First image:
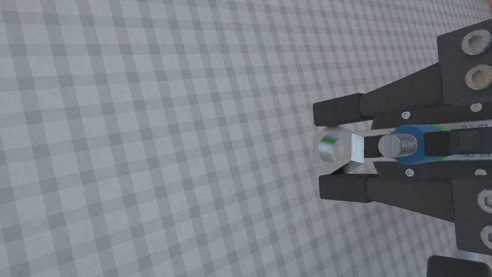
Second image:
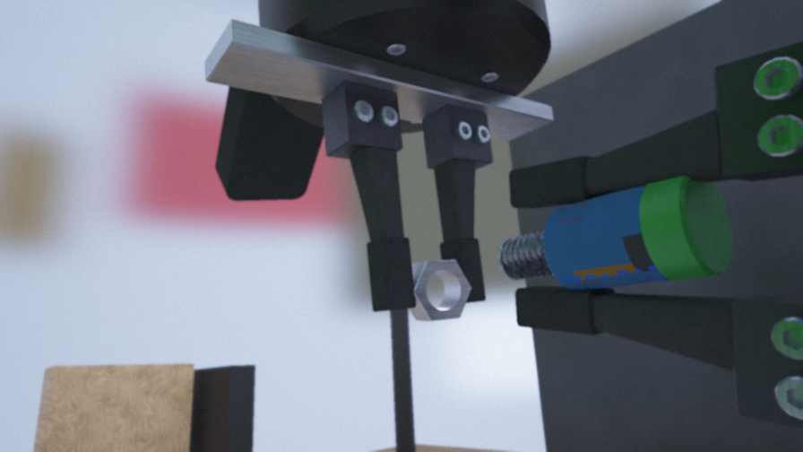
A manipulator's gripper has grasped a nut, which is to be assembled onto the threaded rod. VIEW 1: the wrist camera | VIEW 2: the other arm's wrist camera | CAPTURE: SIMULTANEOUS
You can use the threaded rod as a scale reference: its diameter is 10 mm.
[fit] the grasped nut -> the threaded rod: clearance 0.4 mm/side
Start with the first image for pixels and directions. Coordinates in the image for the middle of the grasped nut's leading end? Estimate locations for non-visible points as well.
(343, 151)
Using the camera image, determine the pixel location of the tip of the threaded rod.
(388, 146)
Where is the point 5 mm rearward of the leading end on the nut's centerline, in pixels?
(336, 149)
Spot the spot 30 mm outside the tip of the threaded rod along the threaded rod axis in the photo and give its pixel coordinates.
(344, 149)
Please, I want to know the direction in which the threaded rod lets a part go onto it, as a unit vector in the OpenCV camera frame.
[0.80, -0.03, 0.60]
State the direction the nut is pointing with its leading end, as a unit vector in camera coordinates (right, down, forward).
[0.75, 0.16, 0.64]
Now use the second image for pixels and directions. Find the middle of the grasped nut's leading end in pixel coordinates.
(443, 289)
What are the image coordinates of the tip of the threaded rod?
(511, 259)
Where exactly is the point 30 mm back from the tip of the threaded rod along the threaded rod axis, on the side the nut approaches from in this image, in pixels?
(429, 275)
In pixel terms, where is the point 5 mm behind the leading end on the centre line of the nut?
(434, 290)
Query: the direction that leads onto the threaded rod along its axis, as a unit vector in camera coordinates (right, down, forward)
[0.60, -0.19, -0.78]
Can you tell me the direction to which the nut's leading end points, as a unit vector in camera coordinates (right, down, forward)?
[0.44, -0.12, -0.89]
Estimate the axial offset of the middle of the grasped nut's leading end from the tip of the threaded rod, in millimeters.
23.8 mm
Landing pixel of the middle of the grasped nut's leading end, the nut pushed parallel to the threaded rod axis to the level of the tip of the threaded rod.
(512, 279)
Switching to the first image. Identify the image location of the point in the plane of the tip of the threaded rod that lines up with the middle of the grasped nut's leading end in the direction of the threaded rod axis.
(378, 148)
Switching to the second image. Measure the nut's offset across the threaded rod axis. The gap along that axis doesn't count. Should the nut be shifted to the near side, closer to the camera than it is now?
No
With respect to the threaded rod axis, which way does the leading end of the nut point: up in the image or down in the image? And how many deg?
Down, 3°
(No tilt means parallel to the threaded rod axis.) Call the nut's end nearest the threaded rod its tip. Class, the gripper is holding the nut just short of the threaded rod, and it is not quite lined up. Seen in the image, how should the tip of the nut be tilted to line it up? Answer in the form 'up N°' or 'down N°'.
up 3°
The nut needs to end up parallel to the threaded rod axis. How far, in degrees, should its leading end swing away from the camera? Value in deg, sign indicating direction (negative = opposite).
+11
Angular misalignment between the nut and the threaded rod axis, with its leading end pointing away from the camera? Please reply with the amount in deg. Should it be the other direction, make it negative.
-11
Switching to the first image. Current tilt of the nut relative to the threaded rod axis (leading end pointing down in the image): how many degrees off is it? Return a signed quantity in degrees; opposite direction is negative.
+11
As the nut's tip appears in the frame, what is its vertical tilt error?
Tip tilted down
